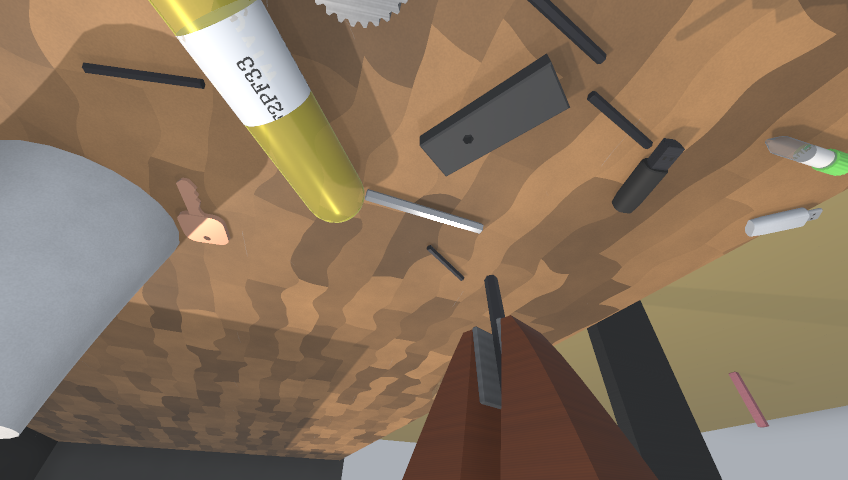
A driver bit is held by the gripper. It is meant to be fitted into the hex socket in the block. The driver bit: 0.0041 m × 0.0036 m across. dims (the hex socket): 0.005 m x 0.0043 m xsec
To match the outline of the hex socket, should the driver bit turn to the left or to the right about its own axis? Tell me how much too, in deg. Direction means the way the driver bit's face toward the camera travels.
Unclear from this view: probably between 2° left and 26° right. A closer look or another angle would help.
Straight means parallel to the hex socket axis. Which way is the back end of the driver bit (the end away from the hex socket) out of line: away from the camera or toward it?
Toward it
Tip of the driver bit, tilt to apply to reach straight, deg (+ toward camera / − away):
14°
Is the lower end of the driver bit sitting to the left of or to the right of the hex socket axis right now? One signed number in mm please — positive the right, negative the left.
+1.7
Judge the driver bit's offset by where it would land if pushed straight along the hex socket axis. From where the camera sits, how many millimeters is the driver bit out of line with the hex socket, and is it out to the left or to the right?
1.7 mm, to the right
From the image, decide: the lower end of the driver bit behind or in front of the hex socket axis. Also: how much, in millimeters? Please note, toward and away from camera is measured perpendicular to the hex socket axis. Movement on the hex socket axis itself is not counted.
5.2 mm behind
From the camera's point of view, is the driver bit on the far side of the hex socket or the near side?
The far side
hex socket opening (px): (468, 139)
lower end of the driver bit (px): (490, 278)
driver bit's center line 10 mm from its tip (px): (494, 302)
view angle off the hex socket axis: 33°
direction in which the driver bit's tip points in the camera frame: [0.03, -0.59, 0.81]
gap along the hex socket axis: 68.9 mm
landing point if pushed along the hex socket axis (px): (473, 148)
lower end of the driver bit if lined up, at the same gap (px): (483, 269)
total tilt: 14°
